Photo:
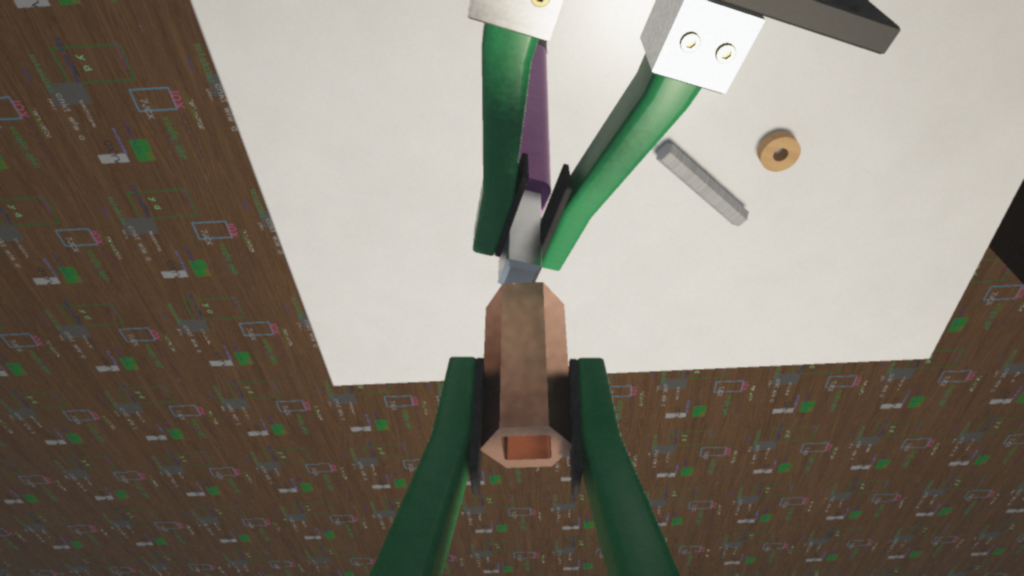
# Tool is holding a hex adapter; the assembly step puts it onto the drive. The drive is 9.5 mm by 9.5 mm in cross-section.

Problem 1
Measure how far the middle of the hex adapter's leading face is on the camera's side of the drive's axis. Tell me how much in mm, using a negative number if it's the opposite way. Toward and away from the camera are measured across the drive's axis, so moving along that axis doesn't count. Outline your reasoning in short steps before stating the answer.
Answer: Leading end at (524, 305), drive at (519, 278)
Gap along the axis ≈ 10.4 mm
Pushed straight on, it lands at (525, 274)
Its miss has a component of 3.8 px toward the camera
Scale that way ≈ 2.74 px/mm
Offset = 3.8 / 2.74 = 1.4 mm
=> 1.4
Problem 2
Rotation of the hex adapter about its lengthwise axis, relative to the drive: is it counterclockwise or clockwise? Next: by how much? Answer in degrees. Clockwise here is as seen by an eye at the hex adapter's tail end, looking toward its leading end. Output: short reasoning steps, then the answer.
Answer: Across its leading end, its midline runs from (488, 306) to (561, 303)
Matched to the drive, that would run from (489, 298) to (559, 311)
So it's rolled about 21° counterclockwise
=> 21° counterclockwise
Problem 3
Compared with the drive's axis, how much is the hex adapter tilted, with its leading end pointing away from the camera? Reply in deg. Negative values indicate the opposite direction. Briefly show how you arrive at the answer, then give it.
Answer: Leading end at (524, 305)
30 mm back along its center line: (526, 411)
If it were straight, that would be at (523, 410)
The difference has a component of 1.5 px away from the camera
At about 2.59 px/mm, that's 1.5 / 2.59 = 0.6 mm
Its tail end leans asin(0.6 / 30) = 1° that way, so its leading end points toward the camera
=> -1
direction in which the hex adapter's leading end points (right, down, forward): [0.00, -0.74, 0.68]
